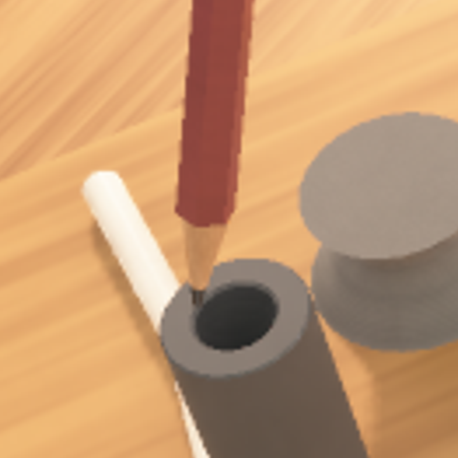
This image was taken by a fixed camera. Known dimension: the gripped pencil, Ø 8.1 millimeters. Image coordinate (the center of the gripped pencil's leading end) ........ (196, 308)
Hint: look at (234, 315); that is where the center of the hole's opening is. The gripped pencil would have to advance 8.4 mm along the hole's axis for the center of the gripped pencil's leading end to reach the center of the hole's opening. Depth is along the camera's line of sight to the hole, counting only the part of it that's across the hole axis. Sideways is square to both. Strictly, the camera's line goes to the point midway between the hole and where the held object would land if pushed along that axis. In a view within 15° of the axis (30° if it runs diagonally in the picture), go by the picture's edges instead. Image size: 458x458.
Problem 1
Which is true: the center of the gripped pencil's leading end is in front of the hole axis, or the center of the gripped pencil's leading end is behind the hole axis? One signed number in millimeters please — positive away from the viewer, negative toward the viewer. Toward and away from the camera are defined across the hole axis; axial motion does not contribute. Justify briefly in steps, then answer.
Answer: Leading end at (196, 308), hole at (234, 315)
Gap along the axis ≈ 8.4 mm
Pushed straight in, it lands at (212, 345)
Its miss has a component of 19.4 px toward the viewer
Scale that way ≈ 5.27 px/mm
Offset = 19.4 / 5.27 = 3.7 mm
So: -3.7
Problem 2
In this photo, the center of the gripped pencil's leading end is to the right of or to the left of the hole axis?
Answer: left
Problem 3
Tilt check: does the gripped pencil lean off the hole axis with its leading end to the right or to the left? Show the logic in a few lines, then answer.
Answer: Leading end at (196, 308)
30 mm back along its center line: (212, 125)
If it were straight, that would be at (139, 164)
The difference has a component of 83.2 px to the right
At about 7.71 px/mm, that's 83.2 / 7.71 = 10.8 mm
Its upper end leans asin(10.8 / 30) = 21° that way, so its leading end points to the left
So: left
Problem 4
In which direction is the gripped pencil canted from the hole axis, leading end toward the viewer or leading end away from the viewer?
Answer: toward
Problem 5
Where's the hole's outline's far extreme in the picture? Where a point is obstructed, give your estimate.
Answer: (223, 287)
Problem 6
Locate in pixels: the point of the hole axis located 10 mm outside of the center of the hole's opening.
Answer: (217, 270)
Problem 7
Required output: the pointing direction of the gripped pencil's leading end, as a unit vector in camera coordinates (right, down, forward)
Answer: [-0.16, 0.87, 0.47]
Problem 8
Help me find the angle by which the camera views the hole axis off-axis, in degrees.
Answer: 42 deg
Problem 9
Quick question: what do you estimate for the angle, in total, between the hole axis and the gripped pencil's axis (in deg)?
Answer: 23 deg
